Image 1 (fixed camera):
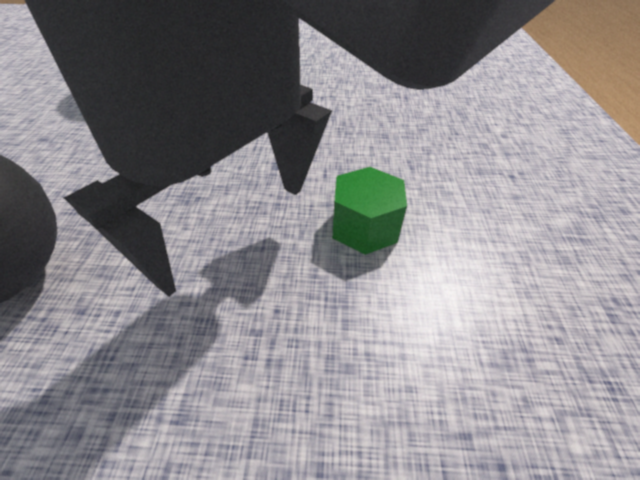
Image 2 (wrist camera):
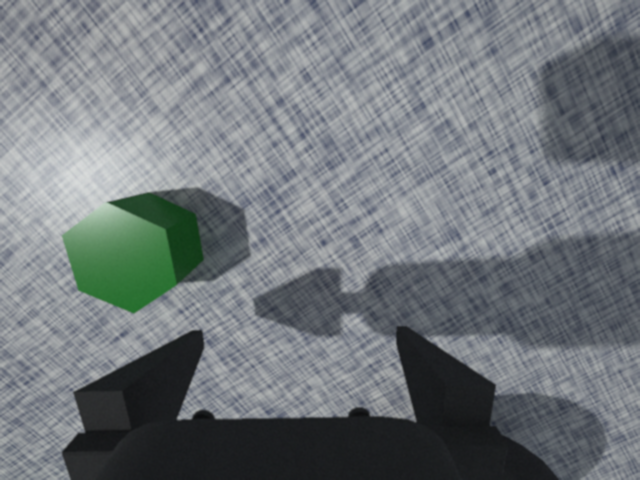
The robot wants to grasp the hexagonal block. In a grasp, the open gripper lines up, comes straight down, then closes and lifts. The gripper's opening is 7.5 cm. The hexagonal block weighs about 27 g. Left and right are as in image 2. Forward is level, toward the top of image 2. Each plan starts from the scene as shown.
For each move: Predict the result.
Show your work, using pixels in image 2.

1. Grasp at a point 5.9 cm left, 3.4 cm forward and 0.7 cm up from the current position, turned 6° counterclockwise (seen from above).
Open fingertips: (16, 273) and (231, 247)
Their height above the table: 3.0 cm
Way in: clear.
Between the pads: nothing. They close 0.3 cm short of it.
Answer: The fingers miss it, and close on air.

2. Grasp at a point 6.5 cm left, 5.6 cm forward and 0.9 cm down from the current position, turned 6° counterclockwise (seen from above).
Open fingertips: (24, 201) and (221, 175)
Their height above the table: 1.4 cm
Way in: clear.
The fingers overlap it by 1.3 cm from their tips.
They meet a corner or a slope.
That's too steep for friction to hold.
Answer: It slips out as the fingers close.

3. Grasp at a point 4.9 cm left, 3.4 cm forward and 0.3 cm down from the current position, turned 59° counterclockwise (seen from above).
Open fingertips: (130, 328) and (205, 159)
Their height above the table: 2.0 cm
Way in: clear.
The fingers overlap it by 0.7 cm from their tips.
Width at the pads: 3.5 cm
Once gripped, the pads press on it head-on.
Weight: about 27 g
Center of mass: (141, 249), 1.0 cm horizontally from the middle of where it's gripped
The pads can hold that.
Answer: It's held firmly, and lifts cleanly.
